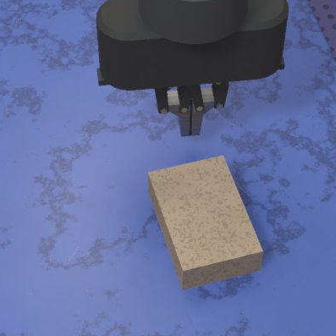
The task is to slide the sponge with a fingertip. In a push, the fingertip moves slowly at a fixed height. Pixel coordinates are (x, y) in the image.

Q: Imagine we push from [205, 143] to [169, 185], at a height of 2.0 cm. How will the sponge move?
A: It slides, and turns counterclockwise by about 15° (seen from above).
